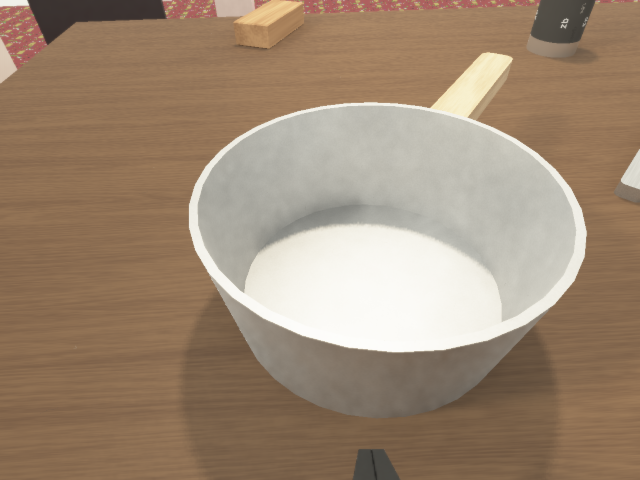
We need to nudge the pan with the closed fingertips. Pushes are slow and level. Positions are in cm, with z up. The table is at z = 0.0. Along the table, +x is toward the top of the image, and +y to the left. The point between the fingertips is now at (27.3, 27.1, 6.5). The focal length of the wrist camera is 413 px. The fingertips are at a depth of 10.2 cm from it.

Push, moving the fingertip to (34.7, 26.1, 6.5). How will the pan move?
It slides along with almost no turn.
